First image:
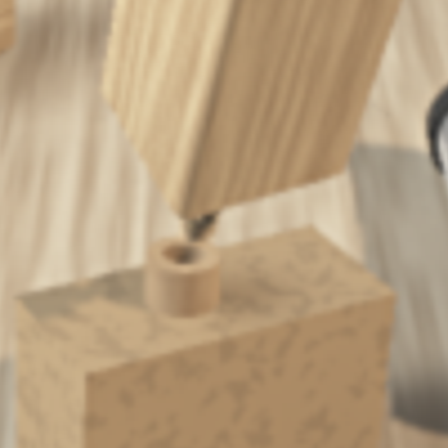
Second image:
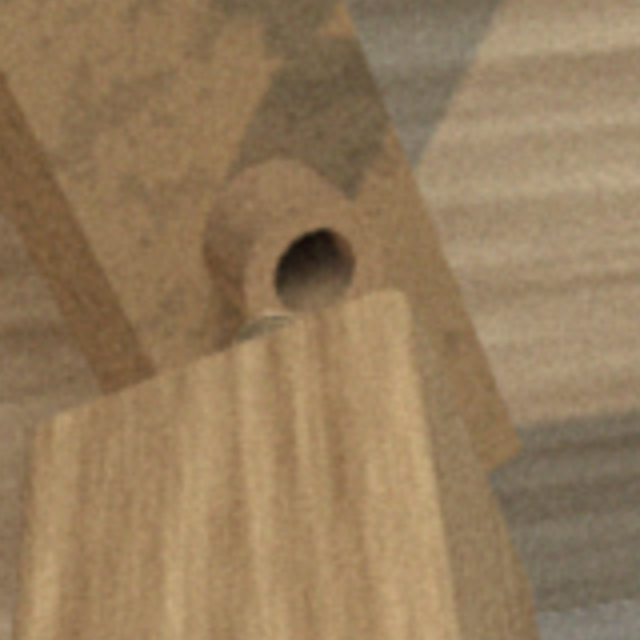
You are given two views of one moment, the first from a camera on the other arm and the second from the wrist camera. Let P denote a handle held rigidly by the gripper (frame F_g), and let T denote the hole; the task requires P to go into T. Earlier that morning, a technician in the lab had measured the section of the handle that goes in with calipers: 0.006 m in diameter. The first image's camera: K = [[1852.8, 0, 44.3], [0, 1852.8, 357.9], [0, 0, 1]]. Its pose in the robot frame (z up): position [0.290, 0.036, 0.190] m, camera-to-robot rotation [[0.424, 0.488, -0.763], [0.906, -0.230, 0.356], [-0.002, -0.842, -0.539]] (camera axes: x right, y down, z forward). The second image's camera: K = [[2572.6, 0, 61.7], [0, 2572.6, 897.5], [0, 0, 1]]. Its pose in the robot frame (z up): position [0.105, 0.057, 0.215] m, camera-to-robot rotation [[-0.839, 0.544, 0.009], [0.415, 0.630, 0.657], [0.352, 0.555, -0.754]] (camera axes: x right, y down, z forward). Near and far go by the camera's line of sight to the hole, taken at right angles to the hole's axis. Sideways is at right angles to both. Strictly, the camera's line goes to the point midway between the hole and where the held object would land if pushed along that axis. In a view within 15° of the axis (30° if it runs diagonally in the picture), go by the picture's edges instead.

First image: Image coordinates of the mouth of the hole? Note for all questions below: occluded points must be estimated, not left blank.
(183, 253)
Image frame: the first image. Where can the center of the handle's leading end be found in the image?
(196, 229)
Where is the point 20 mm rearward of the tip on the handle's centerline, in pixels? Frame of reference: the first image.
(218, 144)
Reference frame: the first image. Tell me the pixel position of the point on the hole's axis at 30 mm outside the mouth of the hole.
(191, 81)
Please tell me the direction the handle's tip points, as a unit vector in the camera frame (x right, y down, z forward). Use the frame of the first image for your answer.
[-0.09, 0.57, 0.82]
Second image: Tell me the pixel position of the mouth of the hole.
(314, 272)
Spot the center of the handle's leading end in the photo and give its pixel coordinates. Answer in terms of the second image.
(273, 344)
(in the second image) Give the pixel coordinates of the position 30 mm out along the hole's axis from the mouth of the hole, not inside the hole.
(498, 432)
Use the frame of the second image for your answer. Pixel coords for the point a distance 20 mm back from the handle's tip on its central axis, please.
(281, 491)
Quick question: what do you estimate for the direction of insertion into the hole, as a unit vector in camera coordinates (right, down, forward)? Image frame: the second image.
[-0.35, -0.56, 0.75]
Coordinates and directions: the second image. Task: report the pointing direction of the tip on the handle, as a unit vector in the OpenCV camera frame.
[0.03, -0.67, 0.74]
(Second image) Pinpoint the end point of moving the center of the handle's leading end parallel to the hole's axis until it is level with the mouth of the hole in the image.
(228, 301)
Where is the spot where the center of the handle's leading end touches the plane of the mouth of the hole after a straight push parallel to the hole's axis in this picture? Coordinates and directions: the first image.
(194, 276)
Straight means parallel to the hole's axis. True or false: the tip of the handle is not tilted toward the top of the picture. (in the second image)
False
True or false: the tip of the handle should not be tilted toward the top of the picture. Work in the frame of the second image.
True
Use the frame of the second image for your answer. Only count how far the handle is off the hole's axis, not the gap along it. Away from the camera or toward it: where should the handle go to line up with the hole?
Away from it
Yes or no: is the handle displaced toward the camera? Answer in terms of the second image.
Yes
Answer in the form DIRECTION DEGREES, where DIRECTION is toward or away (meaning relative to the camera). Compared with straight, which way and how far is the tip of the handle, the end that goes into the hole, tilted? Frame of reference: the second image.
away 12
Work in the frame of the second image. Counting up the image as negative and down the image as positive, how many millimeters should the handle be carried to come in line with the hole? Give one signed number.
-6.1 mm
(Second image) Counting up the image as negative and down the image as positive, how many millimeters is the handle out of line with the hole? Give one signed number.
+6.1 mm
